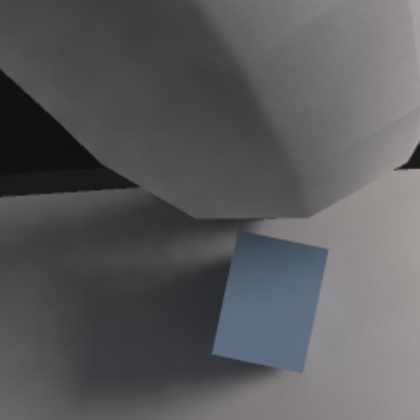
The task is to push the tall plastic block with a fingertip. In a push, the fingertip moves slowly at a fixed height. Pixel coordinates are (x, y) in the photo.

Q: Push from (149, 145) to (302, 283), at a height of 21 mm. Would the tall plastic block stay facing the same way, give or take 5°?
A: No
